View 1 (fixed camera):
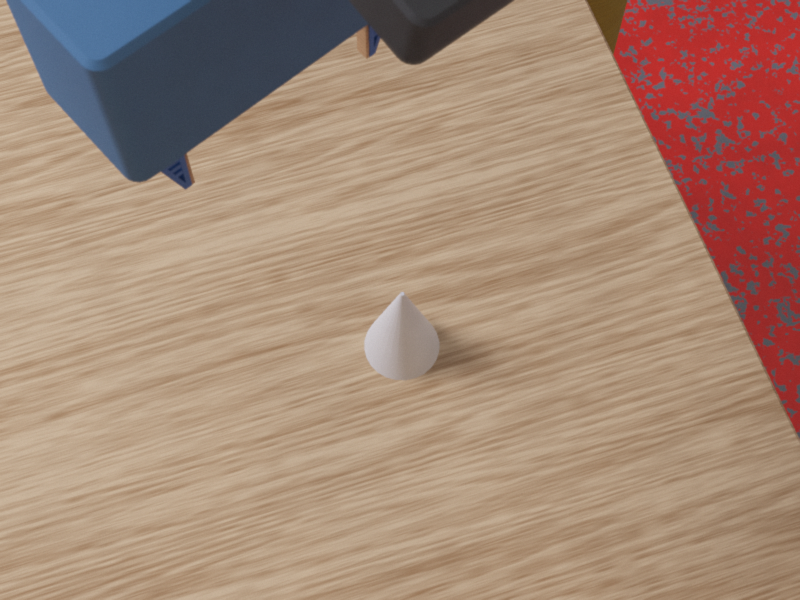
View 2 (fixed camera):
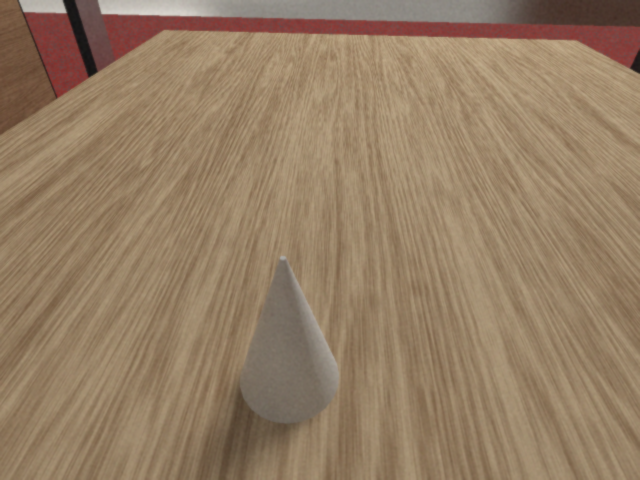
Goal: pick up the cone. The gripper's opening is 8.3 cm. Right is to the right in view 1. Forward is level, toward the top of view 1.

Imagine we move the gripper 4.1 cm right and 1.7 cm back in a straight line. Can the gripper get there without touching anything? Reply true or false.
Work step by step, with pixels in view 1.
Path of the gripper's tip: [278, 114] to [387, 154]
Height above the table: 23.6 cm to 23.6 cm
Nothing is in the way.
Answer: true
